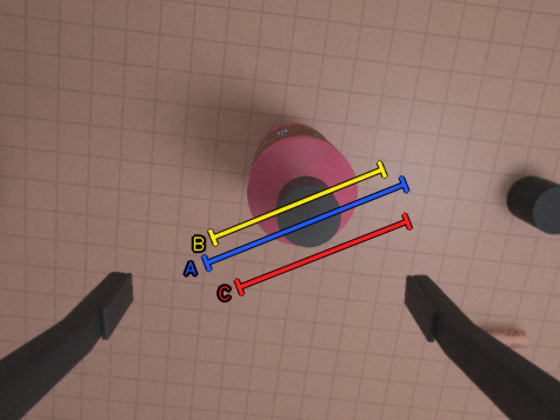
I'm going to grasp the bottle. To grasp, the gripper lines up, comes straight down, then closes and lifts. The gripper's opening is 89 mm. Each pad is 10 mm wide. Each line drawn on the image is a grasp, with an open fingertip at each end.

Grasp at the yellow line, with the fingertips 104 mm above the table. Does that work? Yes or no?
Yes
